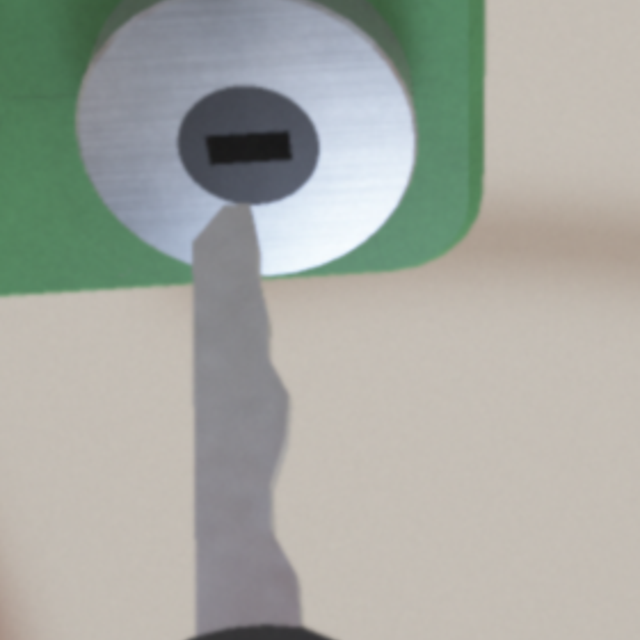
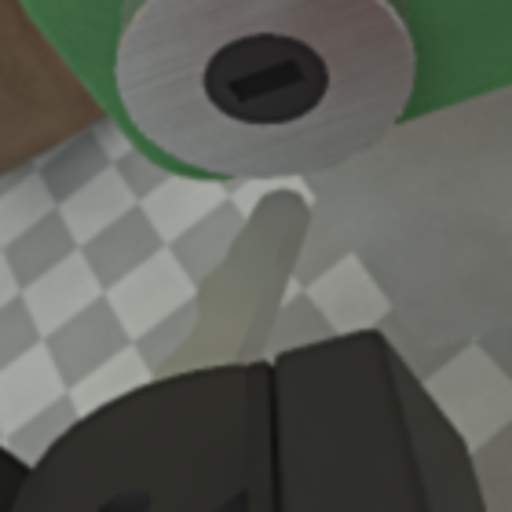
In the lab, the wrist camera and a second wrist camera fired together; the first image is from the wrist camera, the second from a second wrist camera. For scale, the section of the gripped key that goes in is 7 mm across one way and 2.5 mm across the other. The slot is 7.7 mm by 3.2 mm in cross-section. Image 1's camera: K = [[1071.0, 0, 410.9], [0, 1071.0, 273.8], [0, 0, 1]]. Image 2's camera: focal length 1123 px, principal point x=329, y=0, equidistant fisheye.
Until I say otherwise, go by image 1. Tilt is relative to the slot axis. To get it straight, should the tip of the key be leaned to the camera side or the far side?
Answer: Lean it 26° to the far side.
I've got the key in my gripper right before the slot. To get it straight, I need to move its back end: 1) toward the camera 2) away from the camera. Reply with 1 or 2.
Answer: 1
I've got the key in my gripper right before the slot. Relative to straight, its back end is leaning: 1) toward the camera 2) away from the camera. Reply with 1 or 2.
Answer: 2
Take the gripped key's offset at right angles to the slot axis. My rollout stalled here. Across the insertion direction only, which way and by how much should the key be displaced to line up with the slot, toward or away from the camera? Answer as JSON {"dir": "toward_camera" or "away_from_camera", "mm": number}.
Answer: {"dir": "away_from_camera", "mm": 3}
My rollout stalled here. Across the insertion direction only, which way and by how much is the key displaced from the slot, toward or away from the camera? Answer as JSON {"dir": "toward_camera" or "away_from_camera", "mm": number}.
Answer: {"dir": "toward_camera", "mm": 3}
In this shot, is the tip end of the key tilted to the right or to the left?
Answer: It's tilted to the left.
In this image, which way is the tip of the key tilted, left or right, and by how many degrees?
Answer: Left, 7 degrees
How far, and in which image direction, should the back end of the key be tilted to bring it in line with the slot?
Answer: 7° to the left
